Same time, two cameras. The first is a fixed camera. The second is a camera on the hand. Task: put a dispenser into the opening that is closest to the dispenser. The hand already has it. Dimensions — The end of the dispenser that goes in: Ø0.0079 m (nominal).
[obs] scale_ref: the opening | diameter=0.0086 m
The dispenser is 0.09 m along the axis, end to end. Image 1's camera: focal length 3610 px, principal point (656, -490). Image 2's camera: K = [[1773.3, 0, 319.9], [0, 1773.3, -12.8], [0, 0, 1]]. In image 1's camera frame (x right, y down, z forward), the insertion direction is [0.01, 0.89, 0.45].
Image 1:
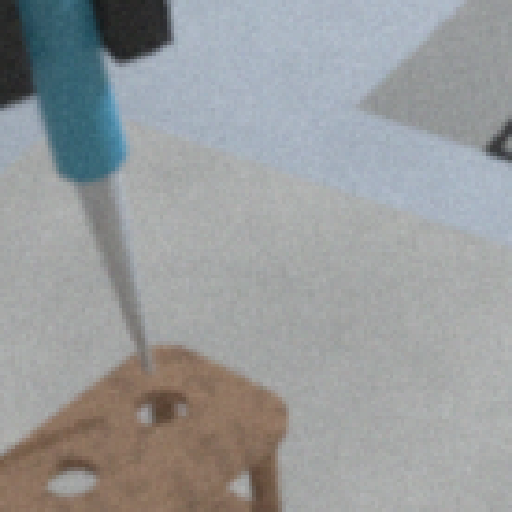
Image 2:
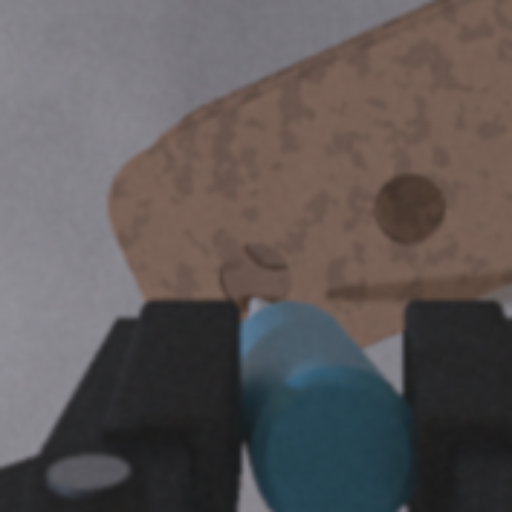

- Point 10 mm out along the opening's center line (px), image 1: (156, 357)
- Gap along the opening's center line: 6.4 mm
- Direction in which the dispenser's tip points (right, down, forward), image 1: [0.10, 0.80, 0.59]

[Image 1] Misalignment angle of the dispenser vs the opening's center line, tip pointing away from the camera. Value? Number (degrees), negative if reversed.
9

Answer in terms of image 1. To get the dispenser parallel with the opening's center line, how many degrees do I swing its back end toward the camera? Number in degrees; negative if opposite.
-9
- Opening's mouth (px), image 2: (255, 278)
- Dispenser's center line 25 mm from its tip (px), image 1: (120, 264)
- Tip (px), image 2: (257, 304)
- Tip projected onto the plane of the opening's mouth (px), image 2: (262, 293)
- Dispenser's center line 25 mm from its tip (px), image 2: (271, 331)

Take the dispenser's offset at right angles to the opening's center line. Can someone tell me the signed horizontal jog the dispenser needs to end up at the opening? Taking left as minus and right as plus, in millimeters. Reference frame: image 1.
+1.4 mm

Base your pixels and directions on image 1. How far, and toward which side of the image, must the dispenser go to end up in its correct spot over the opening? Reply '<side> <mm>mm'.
right 1.4mm
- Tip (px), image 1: (149, 370)
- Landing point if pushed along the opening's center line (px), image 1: (152, 401)

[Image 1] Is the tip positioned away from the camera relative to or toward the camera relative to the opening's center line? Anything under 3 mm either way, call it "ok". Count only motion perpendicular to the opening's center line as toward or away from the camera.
ok

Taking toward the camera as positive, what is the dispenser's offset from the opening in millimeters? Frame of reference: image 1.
-1.5 mm
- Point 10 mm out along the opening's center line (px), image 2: (246, 295)

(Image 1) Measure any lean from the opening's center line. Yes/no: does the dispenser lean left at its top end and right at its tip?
yes

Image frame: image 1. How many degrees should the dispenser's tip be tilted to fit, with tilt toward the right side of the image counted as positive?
-7°
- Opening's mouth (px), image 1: (161, 406)

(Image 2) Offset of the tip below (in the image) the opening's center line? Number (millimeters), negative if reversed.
1.8

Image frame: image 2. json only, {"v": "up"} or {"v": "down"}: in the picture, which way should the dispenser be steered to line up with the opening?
{"v": "up"}
